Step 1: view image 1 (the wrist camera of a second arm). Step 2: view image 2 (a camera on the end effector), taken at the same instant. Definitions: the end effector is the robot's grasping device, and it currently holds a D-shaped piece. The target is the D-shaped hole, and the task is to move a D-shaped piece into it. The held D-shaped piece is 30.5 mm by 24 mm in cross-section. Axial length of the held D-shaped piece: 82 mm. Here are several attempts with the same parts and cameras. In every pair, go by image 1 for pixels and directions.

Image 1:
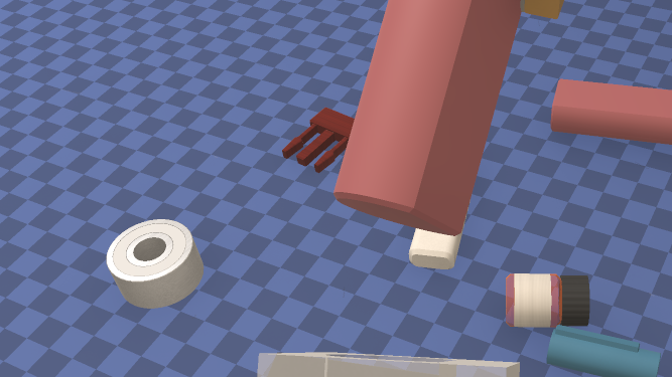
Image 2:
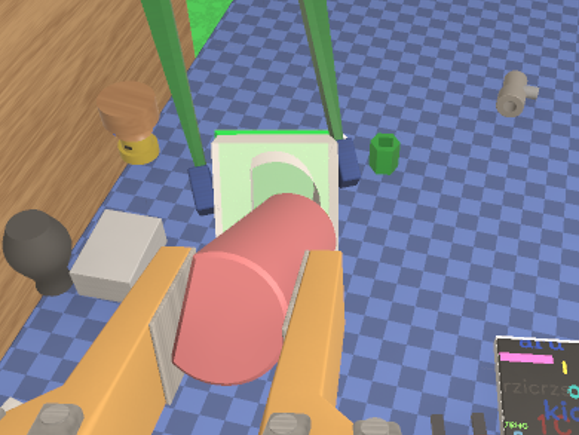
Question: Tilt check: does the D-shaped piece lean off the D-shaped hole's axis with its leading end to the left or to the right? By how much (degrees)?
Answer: 12° left
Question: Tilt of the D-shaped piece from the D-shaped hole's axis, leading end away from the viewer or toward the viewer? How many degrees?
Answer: 3° away
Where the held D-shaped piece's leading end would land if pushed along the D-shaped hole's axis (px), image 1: (393, 357)

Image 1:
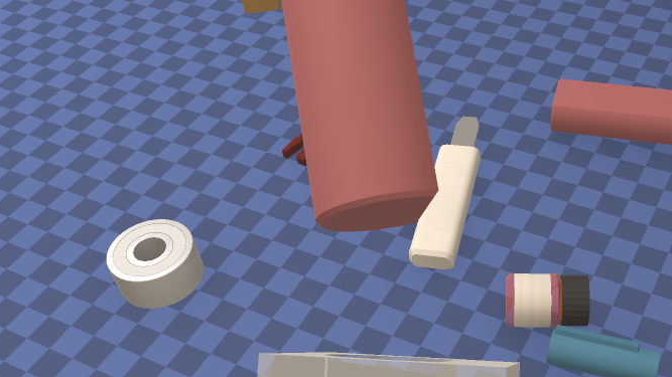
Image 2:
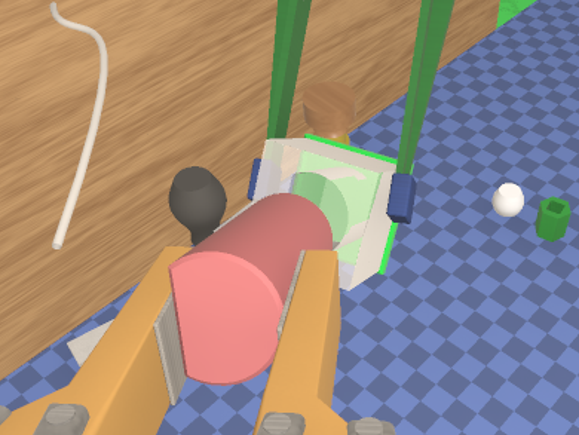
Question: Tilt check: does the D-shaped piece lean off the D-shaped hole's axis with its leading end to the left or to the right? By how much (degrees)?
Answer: 13° right
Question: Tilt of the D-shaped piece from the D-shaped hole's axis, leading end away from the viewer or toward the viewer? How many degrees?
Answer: 3° toward
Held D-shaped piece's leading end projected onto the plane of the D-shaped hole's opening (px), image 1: (380, 356)
